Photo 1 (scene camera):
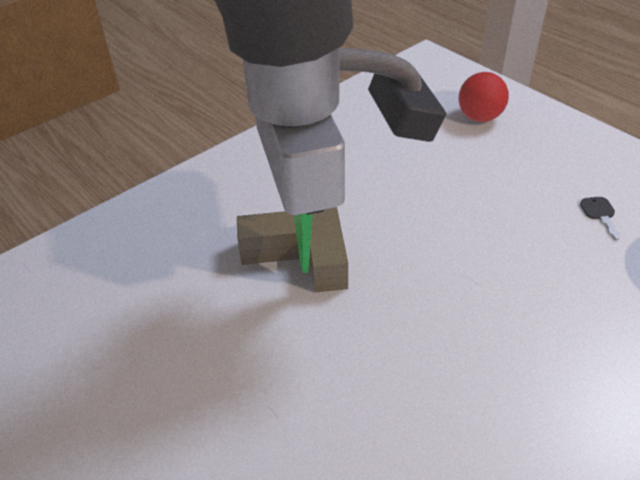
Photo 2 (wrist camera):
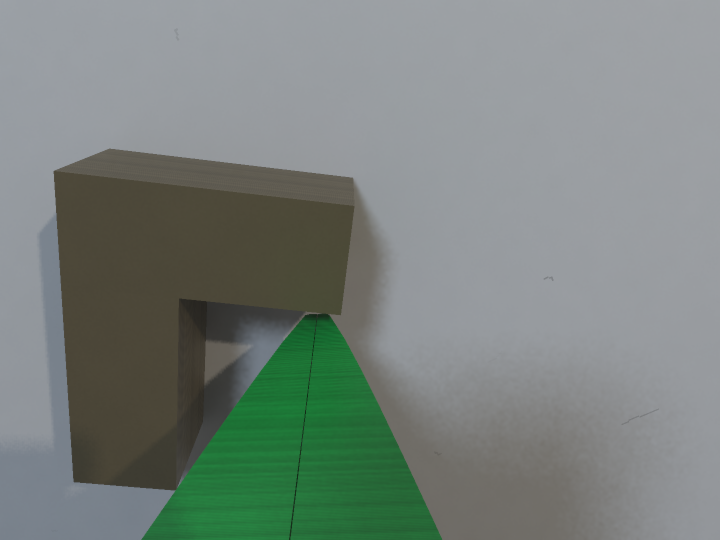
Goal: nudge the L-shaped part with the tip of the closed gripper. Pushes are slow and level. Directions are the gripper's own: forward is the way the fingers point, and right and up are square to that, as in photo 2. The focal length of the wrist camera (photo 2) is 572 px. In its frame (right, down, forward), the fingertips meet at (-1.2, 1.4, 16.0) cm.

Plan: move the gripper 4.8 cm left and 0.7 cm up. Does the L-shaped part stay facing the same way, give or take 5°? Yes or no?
Yes

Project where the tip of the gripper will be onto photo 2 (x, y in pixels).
(141, 300)
